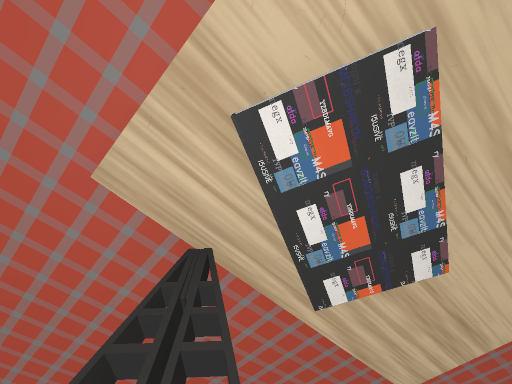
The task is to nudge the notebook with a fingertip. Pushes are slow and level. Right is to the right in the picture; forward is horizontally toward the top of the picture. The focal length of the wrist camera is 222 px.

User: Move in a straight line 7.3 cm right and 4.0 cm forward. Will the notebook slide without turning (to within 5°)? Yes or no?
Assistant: No
